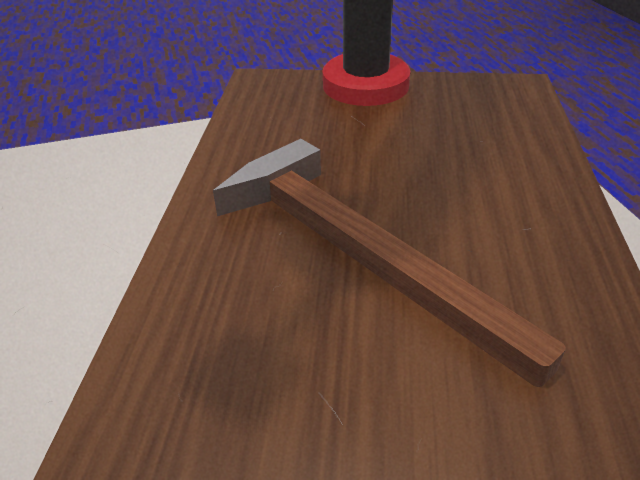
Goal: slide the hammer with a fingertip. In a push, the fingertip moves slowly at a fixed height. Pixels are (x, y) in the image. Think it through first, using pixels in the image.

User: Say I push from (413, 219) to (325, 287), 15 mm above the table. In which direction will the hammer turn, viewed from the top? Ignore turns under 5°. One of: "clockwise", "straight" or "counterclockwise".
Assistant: Center of mass: (289, 185)
Looking along the push, its line passes 100 mm left of the center of mass.
Pushing on the left turns it clockwise.
Answer: clockwise
